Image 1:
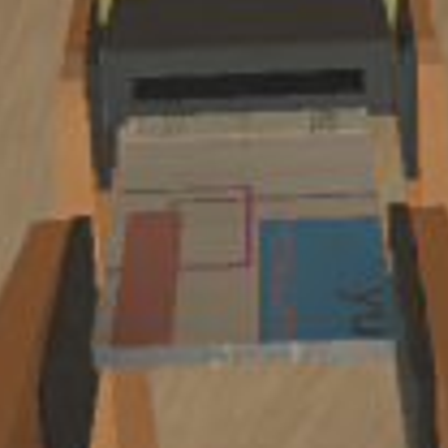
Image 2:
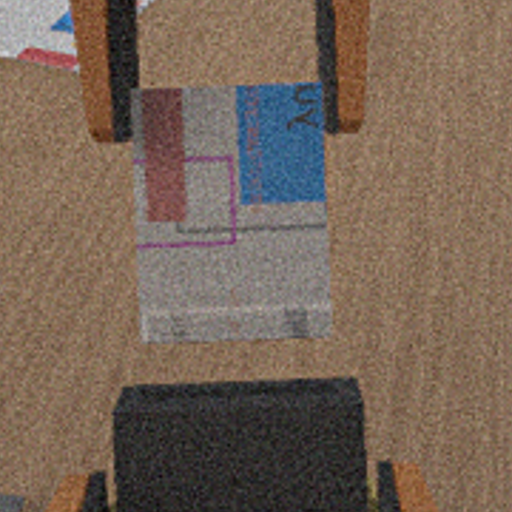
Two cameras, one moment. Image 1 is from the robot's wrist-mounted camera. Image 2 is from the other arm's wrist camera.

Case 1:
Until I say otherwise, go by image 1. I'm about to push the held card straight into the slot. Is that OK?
Yes. It's lined up and straight, so push it straight in.
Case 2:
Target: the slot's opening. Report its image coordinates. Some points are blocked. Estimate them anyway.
(247, 85)
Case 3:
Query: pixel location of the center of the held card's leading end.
(247, 121)
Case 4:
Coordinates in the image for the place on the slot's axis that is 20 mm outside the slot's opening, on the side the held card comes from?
(246, 204)
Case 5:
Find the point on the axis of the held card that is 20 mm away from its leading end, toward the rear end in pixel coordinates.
(245, 253)
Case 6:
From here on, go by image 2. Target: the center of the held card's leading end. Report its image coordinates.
(236, 338)
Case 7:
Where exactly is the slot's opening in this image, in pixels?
(238, 392)
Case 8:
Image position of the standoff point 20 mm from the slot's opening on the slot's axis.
(232, 234)
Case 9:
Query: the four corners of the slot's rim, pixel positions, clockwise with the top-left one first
(142, 391), (335, 384), (337, 392), (139, 399)
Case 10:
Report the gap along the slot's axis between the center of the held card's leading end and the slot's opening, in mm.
6.7
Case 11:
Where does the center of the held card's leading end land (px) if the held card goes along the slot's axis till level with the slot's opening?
(238, 392)
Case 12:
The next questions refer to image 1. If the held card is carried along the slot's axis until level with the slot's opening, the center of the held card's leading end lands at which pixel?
(247, 85)
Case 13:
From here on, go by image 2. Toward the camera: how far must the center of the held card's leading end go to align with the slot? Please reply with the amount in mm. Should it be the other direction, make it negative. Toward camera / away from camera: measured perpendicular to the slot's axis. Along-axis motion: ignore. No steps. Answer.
0.0
